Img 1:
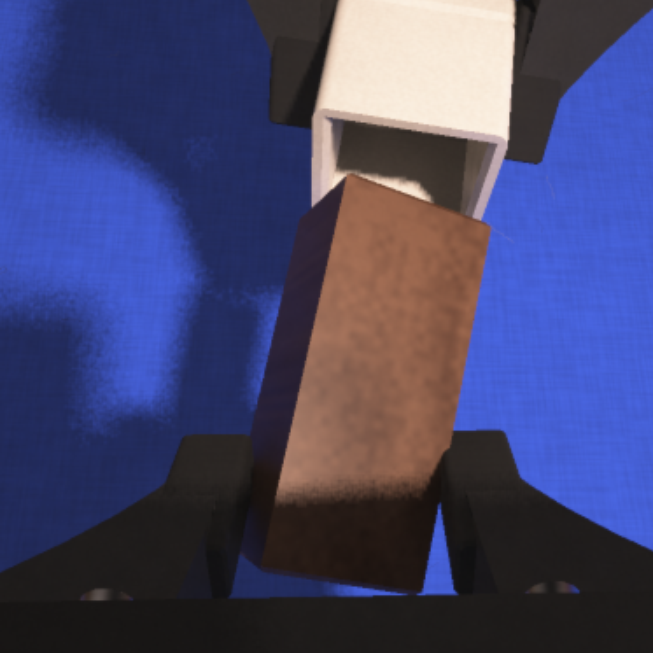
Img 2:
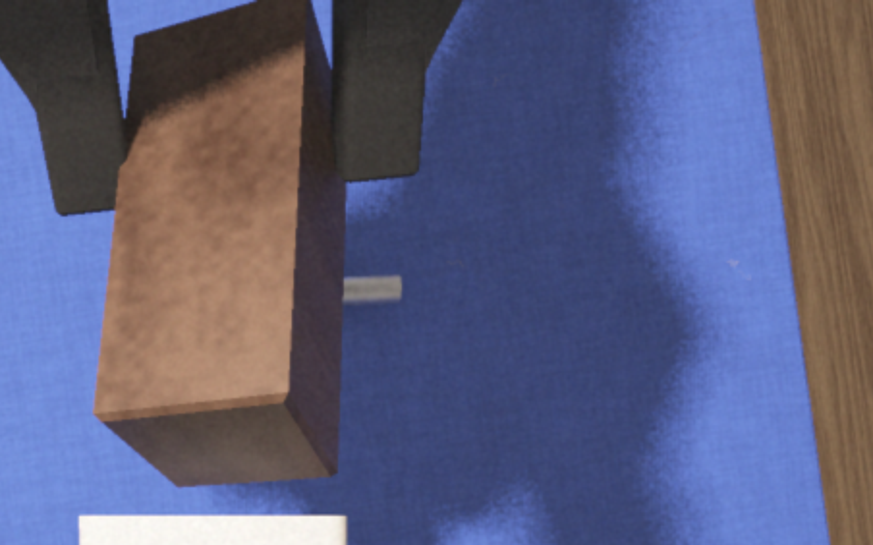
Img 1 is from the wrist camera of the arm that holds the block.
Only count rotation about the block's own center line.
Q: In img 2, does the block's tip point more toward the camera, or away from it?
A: Toward

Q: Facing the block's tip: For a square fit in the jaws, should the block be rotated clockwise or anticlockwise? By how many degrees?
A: 21.7° clockwise

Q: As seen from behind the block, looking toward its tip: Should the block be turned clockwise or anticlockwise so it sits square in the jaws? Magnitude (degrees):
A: 21.7° anticlockwise

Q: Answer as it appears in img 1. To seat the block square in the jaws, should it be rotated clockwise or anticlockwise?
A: Anticlockwise

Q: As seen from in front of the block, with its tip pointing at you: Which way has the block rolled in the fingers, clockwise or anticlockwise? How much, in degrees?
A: 21.7° anticlockwise
